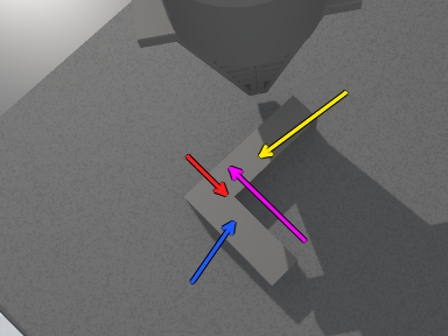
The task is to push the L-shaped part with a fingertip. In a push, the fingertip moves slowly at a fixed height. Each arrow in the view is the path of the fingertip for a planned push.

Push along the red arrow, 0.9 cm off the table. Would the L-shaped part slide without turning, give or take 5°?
No
